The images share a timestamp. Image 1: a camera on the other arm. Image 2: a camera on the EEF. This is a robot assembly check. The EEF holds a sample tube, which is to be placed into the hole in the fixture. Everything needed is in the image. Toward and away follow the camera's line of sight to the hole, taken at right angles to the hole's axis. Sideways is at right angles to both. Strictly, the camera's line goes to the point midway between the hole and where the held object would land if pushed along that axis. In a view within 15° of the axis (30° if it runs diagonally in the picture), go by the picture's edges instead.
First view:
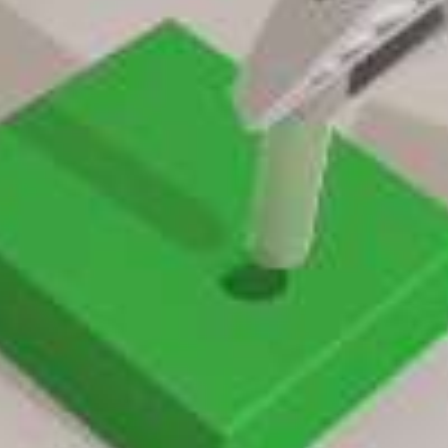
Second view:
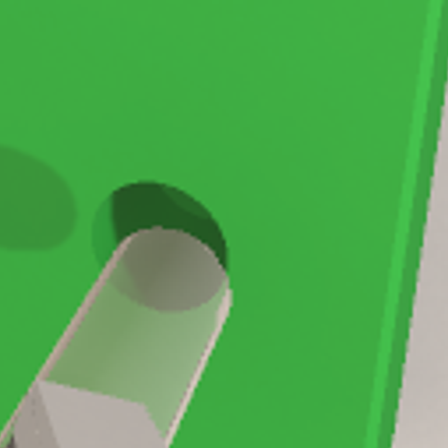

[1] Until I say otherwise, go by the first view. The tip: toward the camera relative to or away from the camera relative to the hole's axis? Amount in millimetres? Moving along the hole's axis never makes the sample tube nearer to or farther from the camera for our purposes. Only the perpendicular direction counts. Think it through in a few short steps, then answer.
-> The first view: tip at [276, 249], hole at [251, 274]
The second view: tip at [172, 280], hole at [158, 247]
Let g be the gap along the axis, d the offset away from the first view's camera, and s the offset to the right in the first view
s ≈ 3.4 mm
In the first view it looks 4.8 mm out along the axis: 0.68 g + 0.73 d - 0.01 s = 4.8
In the second view it looks 1.6 mm out along the axis: 0.5 g - 0.47 d - 0.72 s = 1.6
Solving: g = 7.6 mm, d = -0.5 mm
=> 0.5 mm toward
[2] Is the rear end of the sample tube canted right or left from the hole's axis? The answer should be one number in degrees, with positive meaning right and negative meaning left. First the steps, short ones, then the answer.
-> Tip at [276, 249]
30 mm back along its center line: [300, 119]
If it were straight, that would be at [299, 116]
The difference has a component of 0.5 px right
At about 6.46 px/mm, that's 0.5 / 6.46 = 0.1 mm
Its rear end leans asin(0.1 / 30) = 0° that way
=> 0
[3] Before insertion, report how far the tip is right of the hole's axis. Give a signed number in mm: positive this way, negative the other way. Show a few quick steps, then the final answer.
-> Tip at [276, 249], hole at [251, 274]
Gap along the axis ≈ 7.7 mm
Pushed straight in, it lands at [271, 280]
Its miss has a component of 20.2 px right
Scale that way ≈ 5.92 px/mm
Offset = 20.2 / 5.92 = 3.4 mm
=> 3.4
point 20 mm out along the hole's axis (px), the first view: [265, 191]
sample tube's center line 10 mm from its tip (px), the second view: [140, 338]
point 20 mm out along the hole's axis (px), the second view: [90, 356]
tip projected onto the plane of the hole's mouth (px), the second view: [194, 241]
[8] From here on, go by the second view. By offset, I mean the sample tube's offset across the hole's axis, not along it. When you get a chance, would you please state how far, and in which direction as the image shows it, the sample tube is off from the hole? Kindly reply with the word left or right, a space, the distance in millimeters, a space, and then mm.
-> right 2.3 mm
